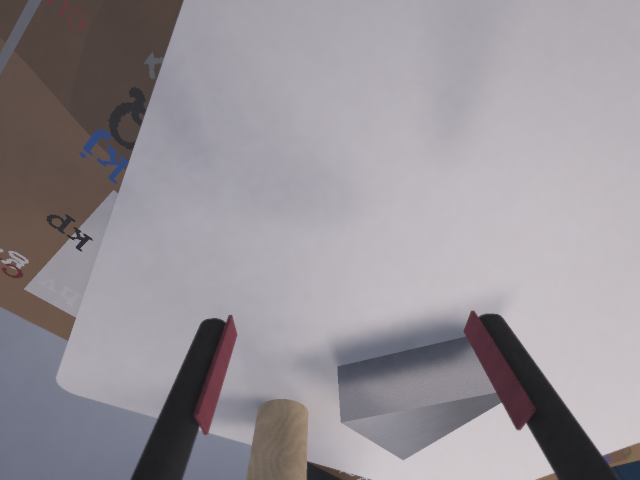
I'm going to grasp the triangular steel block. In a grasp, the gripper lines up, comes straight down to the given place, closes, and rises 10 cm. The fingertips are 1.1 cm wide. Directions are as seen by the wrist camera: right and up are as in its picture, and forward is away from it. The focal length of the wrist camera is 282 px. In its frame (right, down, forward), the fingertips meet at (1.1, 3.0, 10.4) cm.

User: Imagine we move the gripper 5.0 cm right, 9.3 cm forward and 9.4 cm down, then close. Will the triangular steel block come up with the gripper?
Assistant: No

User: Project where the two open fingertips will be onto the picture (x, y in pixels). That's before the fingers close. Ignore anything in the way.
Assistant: (347, 419) and (469, 417)

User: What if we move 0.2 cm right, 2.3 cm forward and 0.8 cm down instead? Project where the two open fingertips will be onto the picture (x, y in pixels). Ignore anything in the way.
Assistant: (255, 327) and (445, 324)

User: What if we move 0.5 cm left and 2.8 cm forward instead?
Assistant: (242, 306) and (423, 303)

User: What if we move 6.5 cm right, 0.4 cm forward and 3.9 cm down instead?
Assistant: (406, 423) and (630, 420)
